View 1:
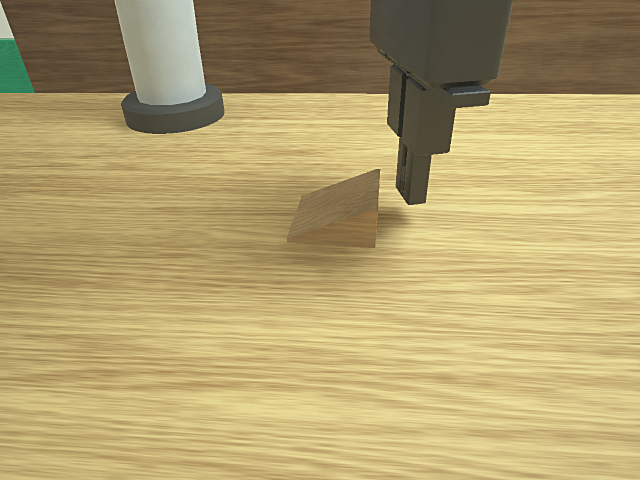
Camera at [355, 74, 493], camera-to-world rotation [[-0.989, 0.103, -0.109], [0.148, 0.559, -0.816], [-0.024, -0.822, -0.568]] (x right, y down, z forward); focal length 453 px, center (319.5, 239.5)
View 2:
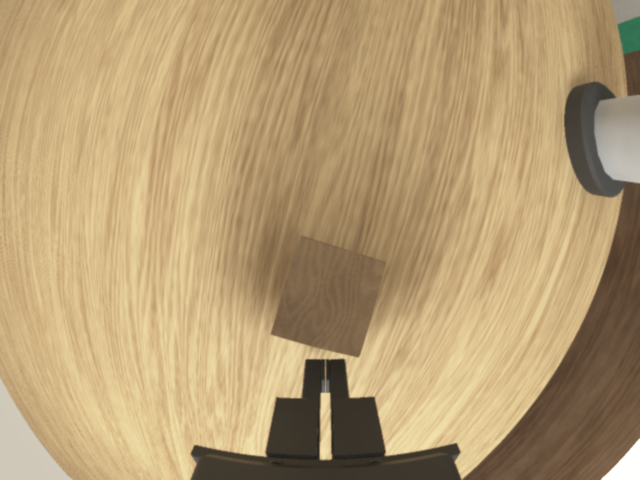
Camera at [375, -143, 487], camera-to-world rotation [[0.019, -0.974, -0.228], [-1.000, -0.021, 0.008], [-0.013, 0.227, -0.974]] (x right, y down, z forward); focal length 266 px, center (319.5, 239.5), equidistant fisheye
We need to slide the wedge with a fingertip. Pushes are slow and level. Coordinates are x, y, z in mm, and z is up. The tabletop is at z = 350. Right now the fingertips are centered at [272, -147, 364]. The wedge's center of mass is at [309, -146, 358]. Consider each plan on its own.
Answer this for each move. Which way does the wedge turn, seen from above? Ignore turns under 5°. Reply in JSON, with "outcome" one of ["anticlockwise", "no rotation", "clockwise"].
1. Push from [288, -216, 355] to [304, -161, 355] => {"outcome": "no rotation"}
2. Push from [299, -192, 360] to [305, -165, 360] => {"outcome": "no rotation"}
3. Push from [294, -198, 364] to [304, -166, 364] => {"outcome": "no rotation"}
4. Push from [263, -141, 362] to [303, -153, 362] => {"outcome": "anticlockwise"}
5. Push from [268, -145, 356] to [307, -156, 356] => {"outcome": "anticlockwise"}
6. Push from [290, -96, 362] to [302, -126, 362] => {"outcome": "no rotation"}
